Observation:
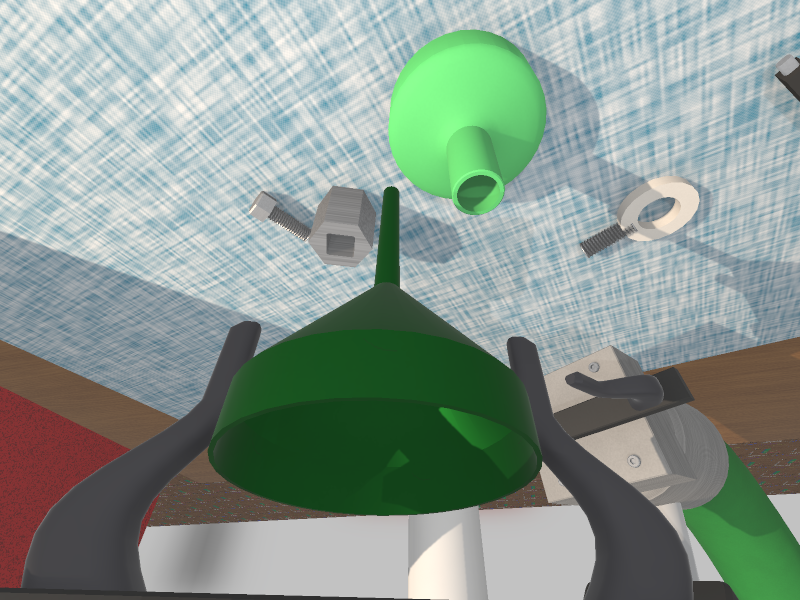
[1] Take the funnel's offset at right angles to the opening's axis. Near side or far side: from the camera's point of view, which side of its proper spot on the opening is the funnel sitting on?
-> Near side
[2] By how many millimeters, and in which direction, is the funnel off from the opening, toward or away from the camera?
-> 5.7 mm toward the camera
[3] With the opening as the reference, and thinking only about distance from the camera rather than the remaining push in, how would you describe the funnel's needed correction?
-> Further from the camera
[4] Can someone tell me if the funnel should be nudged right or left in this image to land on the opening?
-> It should be nudged right.
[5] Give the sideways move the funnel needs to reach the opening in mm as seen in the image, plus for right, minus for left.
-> +27.4 mm
